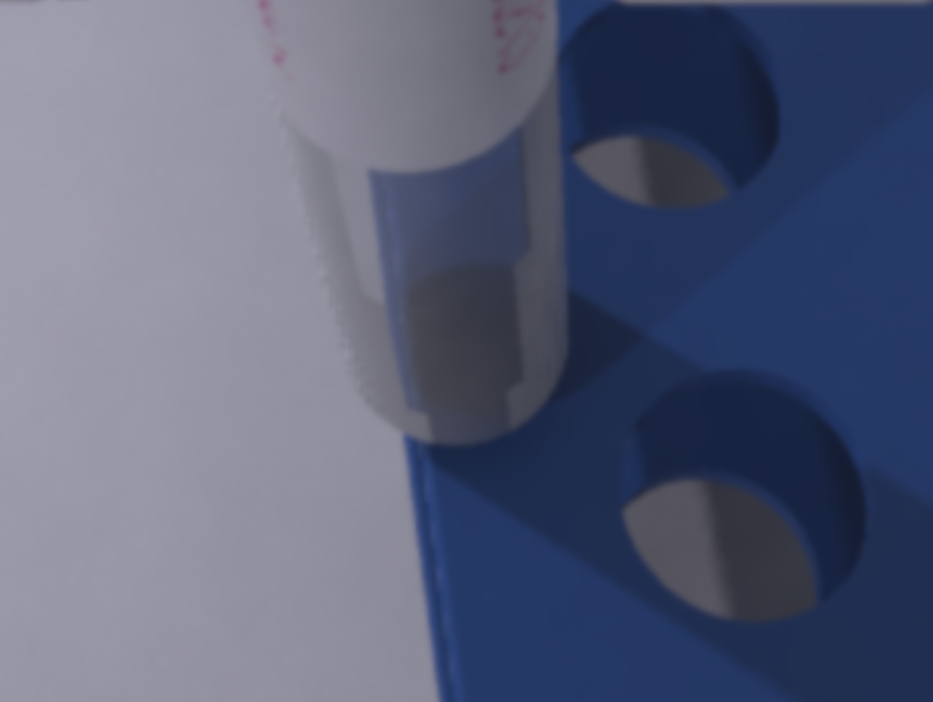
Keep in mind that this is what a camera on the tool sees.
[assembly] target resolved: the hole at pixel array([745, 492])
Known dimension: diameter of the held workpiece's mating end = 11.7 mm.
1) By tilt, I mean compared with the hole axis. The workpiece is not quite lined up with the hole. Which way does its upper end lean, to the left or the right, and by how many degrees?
To the left, 4°
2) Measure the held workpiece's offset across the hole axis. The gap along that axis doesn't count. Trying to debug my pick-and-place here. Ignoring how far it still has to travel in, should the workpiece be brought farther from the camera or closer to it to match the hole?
Closer
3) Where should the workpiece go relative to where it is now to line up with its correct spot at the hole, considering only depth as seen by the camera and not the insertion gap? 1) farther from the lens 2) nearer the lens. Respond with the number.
2
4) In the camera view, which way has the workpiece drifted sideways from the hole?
To the left
